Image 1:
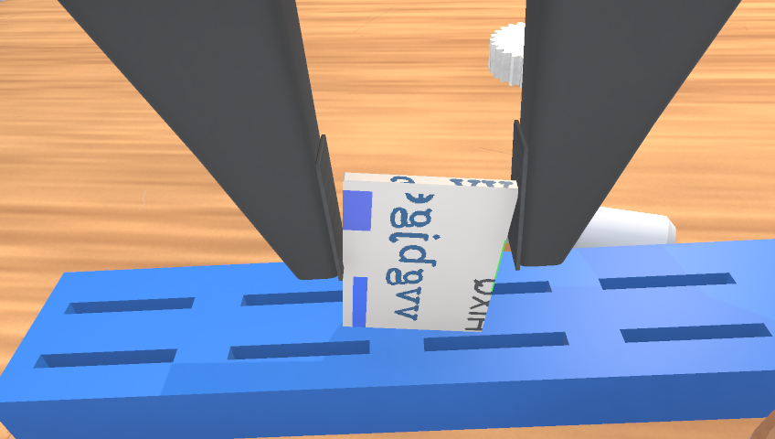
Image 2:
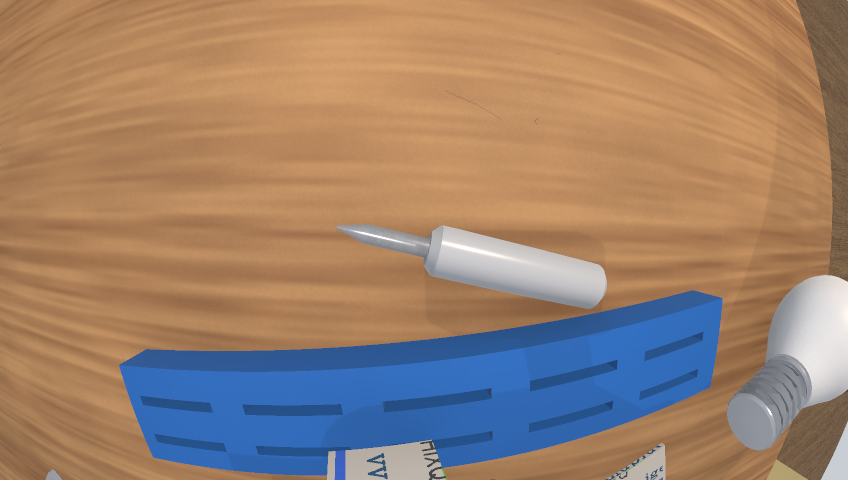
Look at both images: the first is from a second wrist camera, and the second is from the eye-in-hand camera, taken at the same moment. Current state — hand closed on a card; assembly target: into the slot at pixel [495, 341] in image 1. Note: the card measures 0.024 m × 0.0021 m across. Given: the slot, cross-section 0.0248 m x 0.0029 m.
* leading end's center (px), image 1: (412, 325)
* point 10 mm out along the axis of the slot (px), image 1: (499, 302)
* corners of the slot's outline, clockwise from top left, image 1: (423, 337), (565, 331), (569, 345), (424, 351)
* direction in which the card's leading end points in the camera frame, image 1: [-0.05, 0.74, 0.67]
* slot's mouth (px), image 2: (441, 443)
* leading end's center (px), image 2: (380, 449)
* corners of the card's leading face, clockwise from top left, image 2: (328, 450), (431, 439), (432, 445), (330, 457)
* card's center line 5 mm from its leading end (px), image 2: (382, 463)
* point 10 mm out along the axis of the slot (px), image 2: (447, 469)
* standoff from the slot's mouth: 3 mm
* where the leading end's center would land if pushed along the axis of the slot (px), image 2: (381, 442)
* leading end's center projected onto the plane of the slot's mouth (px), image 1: (412, 335)
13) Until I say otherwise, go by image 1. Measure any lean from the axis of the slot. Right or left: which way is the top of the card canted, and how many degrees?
Right, 6 degrees
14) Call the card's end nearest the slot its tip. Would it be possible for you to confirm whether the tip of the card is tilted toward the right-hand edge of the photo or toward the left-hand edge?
It is tilted toward the left-hand edge.
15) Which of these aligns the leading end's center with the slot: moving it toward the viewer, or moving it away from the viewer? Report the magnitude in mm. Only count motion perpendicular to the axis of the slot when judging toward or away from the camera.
0 mm
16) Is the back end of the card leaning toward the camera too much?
Yes
